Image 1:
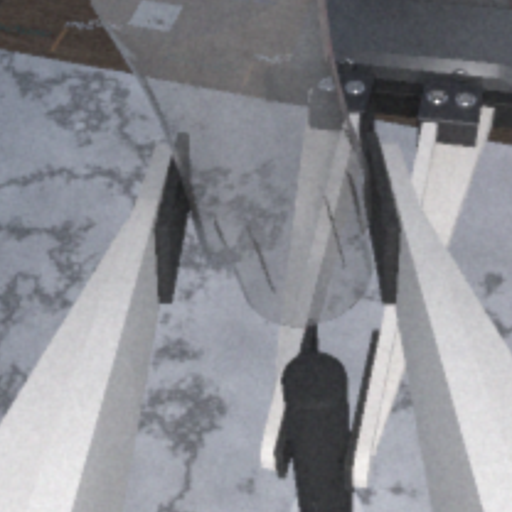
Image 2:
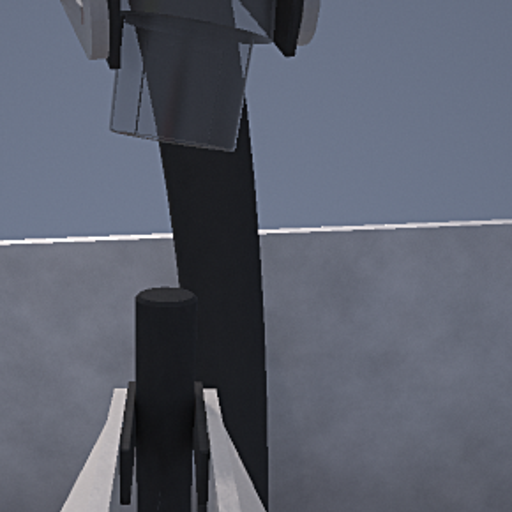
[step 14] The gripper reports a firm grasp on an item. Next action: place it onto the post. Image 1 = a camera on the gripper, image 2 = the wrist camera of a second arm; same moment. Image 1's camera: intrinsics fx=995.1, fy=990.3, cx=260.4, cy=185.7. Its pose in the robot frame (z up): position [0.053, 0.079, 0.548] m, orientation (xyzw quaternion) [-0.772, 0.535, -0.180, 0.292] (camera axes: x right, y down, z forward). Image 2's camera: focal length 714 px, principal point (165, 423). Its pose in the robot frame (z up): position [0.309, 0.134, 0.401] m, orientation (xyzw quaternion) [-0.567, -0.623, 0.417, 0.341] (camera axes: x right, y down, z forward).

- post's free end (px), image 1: (314, 377)
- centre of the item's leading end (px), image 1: (306, 270)
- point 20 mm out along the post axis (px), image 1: (309, 324)
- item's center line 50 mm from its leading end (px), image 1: (242, 80)
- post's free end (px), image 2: (166, 294)
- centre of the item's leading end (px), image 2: (171, 140)
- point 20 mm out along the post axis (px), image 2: (167, 202)
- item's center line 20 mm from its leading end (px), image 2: (187, 28)
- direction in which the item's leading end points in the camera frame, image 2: [-0.15, 0.91, 0.40]
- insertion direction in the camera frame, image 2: [-0.01, 0.90, 0.43]
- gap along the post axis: 0.033 m
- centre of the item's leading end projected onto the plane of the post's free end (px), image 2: (169, 299)
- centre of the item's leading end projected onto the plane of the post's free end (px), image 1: (314, 361)
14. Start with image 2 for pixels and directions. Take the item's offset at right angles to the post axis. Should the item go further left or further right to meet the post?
left
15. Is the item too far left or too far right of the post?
right
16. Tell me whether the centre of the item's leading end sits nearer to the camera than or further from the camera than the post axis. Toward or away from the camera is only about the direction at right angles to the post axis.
nearer
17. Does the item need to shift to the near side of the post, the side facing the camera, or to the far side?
far
